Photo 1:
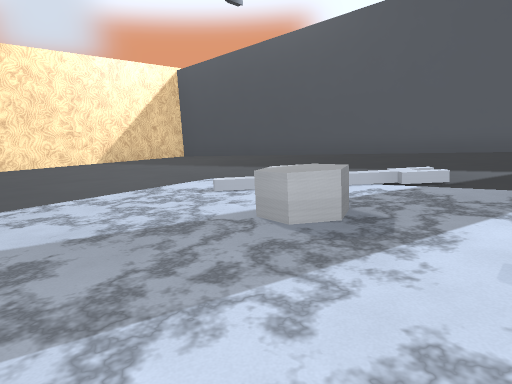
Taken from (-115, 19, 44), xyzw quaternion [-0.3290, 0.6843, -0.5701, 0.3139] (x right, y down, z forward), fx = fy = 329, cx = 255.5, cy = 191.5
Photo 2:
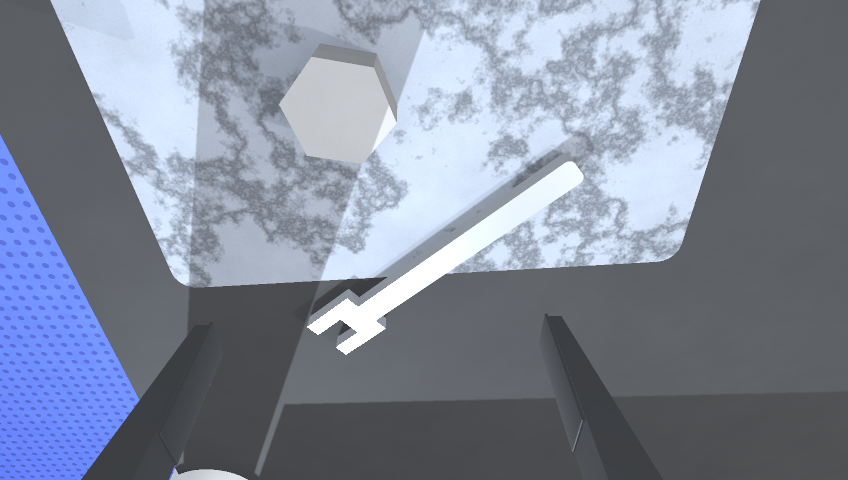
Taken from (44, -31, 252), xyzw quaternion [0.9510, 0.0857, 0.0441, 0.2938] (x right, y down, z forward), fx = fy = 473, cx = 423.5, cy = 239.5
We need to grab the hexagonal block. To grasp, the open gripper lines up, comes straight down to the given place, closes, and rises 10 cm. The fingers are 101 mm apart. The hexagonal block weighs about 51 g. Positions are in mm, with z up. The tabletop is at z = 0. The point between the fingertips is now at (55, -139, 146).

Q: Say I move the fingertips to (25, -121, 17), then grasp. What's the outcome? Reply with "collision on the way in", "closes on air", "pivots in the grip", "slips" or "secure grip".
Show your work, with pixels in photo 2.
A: Open fingertips: (238, 117) and (438, 114)
Their height above the table: 17 mm
Way in: clear.
The fingers overlap it by 10 mm from their tips.
Width at the pads: 53 mm
Once gripped, the pads press on it about 10° from head-on.
Weight: about 51 g
Center of mass: (341, 104), 5 mm horizontally from the middle of where it's gripped
The pads can hold that.
Answer: secure grip
